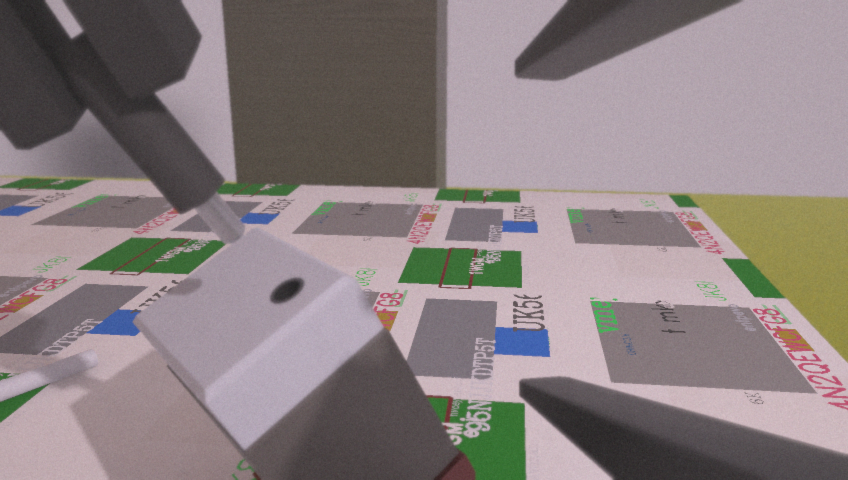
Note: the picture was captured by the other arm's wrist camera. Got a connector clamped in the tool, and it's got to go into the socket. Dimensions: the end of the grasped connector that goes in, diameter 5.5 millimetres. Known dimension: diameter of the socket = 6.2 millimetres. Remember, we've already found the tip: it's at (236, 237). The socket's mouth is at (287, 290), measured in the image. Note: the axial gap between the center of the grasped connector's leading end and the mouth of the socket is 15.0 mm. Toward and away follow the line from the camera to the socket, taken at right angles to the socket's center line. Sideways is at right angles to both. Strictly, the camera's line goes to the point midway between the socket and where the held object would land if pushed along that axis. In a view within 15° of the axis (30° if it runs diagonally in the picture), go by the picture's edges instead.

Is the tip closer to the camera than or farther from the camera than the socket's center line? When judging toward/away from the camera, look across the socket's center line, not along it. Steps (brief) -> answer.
Tip at (236, 237), socket at (287, 290)
Gap along the axis ≈ 15.0 mm
Pushed straight in, it lands at (272, 290)
Its miss has a component of 7.7 px farther from the camera
Scale that way ≈ 2.3 px/mm
Offset = 7.7 / 2.3 = 3.3 mm
Final answer: farther
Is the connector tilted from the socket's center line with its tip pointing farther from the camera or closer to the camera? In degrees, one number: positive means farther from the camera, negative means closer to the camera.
-9
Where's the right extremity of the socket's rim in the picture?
(299, 282)
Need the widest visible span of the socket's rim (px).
29
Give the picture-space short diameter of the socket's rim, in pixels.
14
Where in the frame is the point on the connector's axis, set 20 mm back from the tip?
(171, 160)
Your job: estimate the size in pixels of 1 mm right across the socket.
4.8
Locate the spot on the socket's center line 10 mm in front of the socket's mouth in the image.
(264, 255)
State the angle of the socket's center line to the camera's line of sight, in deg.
60
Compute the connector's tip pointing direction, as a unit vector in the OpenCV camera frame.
[0.52, 0.74, 0.41]
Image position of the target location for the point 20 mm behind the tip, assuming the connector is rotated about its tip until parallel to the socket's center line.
(183, 156)
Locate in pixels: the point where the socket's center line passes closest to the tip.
(251, 236)
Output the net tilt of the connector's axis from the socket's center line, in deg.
11
